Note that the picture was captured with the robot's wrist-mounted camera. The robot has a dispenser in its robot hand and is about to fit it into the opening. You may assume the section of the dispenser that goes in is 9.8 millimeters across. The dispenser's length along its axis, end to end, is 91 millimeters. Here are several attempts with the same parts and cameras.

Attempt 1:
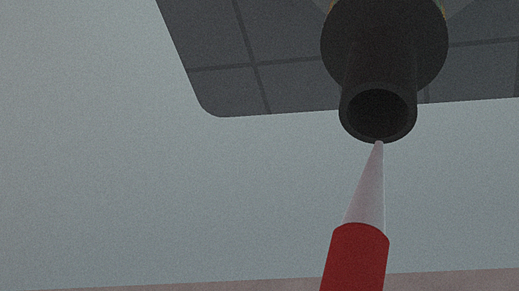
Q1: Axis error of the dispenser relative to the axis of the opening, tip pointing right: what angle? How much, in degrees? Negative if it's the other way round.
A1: +5
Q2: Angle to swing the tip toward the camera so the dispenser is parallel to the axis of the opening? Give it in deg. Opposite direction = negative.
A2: -9
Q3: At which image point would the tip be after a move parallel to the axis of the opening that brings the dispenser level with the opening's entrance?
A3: (380, 127)

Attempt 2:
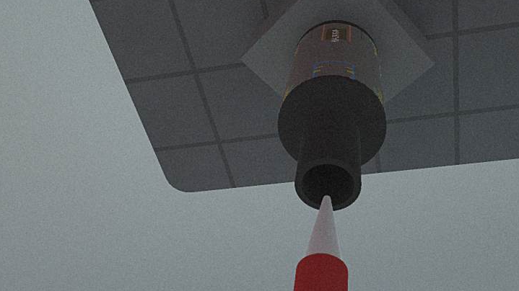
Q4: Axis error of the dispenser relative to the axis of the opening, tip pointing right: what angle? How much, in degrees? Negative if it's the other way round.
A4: 0
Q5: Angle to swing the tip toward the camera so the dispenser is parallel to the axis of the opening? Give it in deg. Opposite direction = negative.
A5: 0
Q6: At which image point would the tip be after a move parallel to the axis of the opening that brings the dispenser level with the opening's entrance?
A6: (327, 185)

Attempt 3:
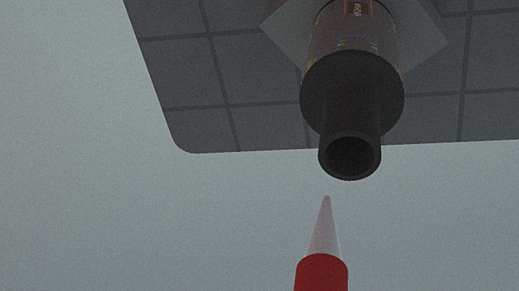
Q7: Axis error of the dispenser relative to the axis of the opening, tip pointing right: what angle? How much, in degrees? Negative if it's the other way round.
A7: -1
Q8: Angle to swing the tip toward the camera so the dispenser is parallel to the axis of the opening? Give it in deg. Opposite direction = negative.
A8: +4
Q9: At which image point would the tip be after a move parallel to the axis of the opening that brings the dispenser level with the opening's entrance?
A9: (330, 160)

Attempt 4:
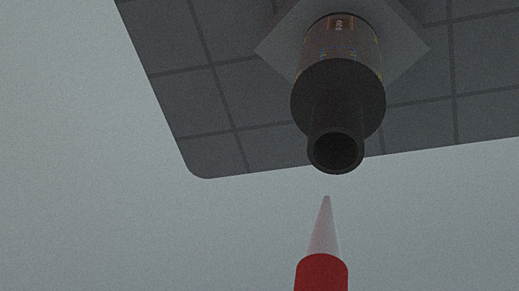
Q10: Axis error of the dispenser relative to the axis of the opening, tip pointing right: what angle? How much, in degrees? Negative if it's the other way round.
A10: 0
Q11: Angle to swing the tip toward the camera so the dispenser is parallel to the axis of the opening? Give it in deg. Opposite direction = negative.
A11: 0
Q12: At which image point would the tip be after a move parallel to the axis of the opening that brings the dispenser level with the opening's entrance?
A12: (330, 141)
